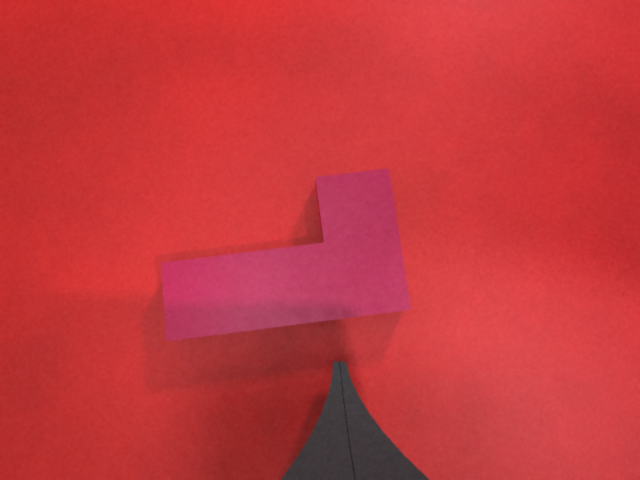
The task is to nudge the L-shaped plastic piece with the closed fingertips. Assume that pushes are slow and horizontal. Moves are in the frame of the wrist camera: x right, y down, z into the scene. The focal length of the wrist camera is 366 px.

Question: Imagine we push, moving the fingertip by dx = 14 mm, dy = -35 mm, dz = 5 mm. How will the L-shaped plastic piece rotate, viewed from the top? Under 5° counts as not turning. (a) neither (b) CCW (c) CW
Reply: b
